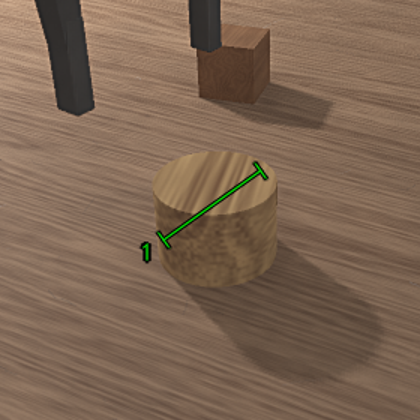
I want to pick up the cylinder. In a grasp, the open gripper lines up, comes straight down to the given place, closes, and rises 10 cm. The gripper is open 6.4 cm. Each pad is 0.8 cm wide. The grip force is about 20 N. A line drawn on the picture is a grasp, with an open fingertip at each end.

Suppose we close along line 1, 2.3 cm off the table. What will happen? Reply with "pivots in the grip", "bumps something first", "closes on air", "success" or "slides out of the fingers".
success
